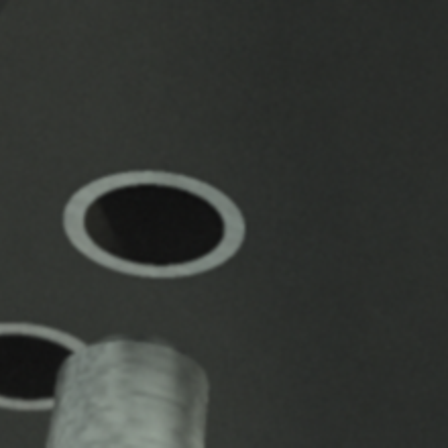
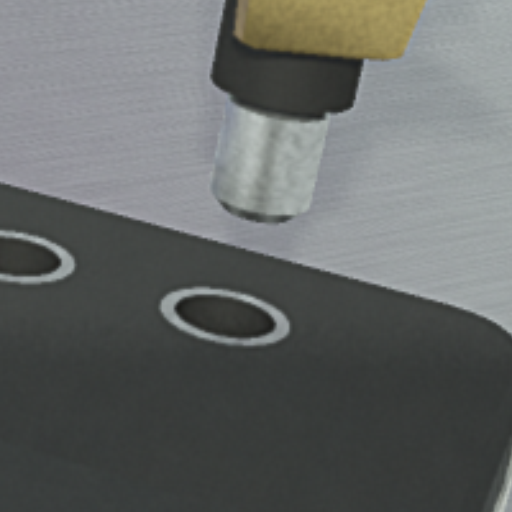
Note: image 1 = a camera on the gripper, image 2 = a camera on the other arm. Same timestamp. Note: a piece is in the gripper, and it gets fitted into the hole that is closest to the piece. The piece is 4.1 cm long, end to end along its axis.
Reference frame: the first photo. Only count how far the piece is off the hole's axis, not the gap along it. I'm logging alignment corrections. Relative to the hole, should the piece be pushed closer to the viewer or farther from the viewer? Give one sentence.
It should be pushed farther from the viewer.

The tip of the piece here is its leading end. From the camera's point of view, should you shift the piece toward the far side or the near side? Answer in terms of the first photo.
The far side
